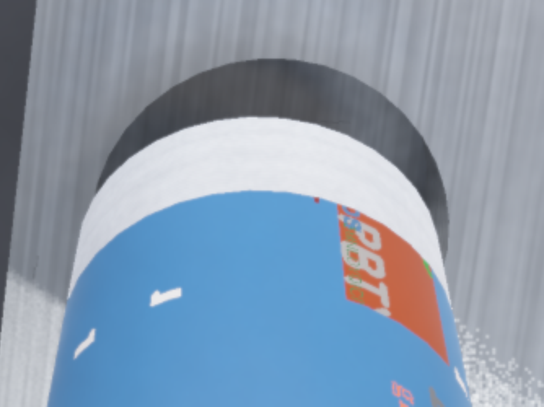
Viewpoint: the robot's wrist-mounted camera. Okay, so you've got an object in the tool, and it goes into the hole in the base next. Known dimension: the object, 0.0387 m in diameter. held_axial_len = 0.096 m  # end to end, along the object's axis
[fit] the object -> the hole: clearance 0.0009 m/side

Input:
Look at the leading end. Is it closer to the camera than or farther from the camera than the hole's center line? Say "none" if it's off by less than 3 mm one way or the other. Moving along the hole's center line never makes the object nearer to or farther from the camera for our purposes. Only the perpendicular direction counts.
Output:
none

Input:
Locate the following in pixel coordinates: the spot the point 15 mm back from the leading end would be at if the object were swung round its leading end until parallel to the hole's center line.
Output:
(264, 332)

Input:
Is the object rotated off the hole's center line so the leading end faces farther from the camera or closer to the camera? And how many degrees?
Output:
Closer, 14.9°

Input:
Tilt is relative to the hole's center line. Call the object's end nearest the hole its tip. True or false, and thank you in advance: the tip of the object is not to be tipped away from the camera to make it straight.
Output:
False

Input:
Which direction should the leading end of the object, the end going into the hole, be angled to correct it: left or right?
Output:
left

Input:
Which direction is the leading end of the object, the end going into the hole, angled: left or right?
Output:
right

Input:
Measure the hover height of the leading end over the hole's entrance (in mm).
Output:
4.7 mm

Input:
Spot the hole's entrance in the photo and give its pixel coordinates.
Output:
(270, 232)

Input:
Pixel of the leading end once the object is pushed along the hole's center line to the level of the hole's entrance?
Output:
(255, 230)

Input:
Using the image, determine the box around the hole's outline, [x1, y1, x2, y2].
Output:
[90, 58, 448, 399]

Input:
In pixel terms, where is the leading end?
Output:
(257, 252)
